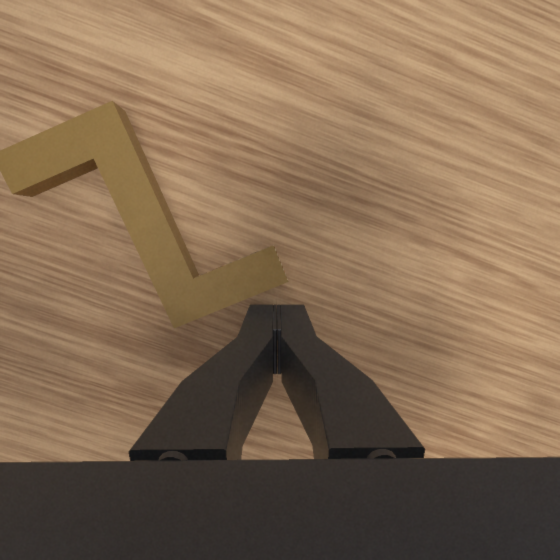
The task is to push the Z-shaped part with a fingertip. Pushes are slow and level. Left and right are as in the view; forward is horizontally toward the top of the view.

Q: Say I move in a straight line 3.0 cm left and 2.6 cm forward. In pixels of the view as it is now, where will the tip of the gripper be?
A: (202, 262)

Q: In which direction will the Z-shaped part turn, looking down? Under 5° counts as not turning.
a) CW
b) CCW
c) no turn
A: c

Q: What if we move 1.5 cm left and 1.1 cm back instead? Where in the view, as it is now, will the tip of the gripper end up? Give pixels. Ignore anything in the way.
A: (240, 351)

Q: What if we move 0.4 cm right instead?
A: (286, 324)

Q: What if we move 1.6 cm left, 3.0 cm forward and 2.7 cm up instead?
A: (225, 255)

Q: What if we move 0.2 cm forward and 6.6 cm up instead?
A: (277, 401)
